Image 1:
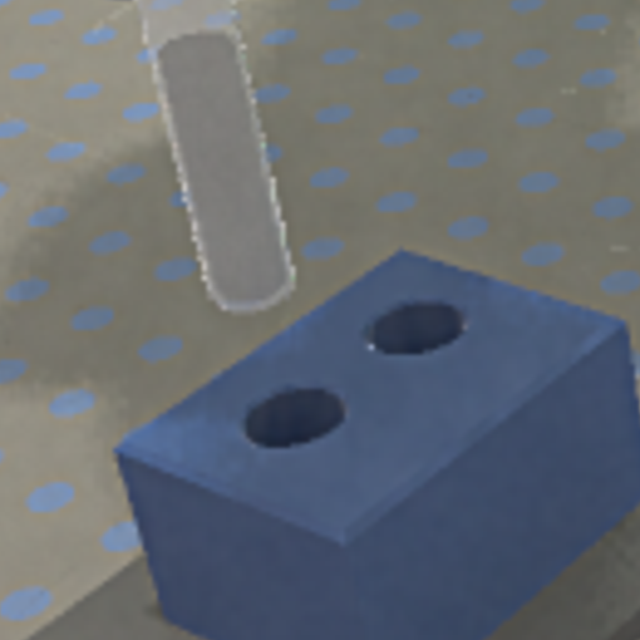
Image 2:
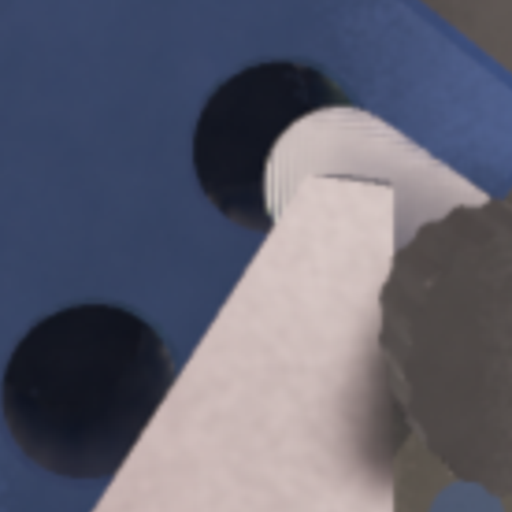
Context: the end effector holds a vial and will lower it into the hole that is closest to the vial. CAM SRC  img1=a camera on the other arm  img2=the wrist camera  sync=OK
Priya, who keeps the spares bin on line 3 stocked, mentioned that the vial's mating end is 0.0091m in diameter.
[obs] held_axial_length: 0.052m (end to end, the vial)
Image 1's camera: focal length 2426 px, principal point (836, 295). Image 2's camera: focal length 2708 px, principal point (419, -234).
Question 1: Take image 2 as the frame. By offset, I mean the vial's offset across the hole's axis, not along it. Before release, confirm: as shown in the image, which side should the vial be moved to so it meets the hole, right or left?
Left
